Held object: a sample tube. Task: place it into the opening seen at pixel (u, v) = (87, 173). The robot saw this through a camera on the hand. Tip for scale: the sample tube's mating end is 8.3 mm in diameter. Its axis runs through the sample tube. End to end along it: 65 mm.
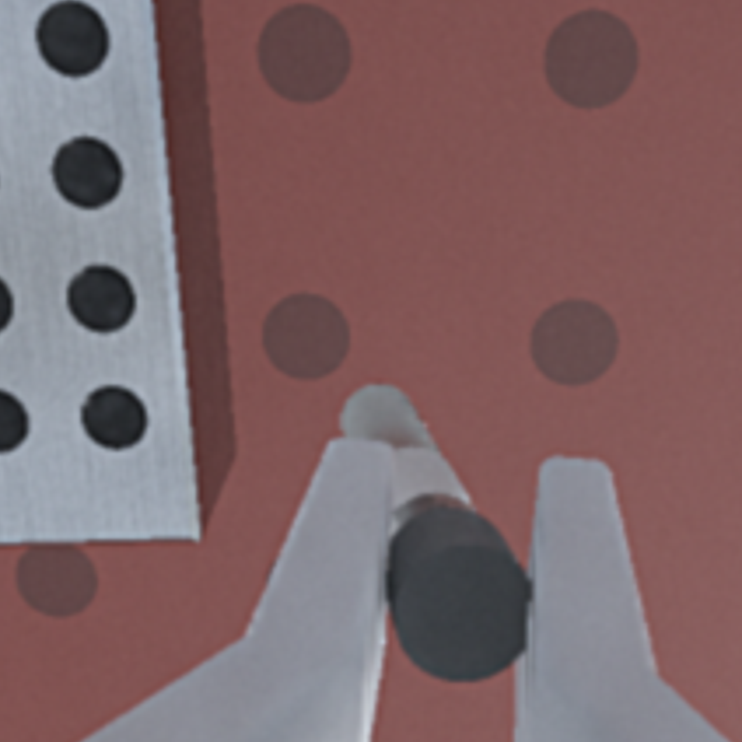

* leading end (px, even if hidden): (378, 419)
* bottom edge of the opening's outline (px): (90, 210)
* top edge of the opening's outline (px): (84, 135)
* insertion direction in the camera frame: [0.02, -0.36, 0.93]
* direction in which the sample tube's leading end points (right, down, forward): [-0.11, -0.29, 0.95]
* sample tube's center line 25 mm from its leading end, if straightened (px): (368, 492)
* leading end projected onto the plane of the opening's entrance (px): (385, 364)

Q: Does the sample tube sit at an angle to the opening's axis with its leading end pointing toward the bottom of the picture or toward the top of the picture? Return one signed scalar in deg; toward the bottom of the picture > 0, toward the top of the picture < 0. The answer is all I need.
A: 4

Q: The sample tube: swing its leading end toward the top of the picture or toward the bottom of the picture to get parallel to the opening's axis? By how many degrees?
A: 4° up

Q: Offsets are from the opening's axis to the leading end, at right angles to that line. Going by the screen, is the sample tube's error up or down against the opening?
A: The error is down on the screen.
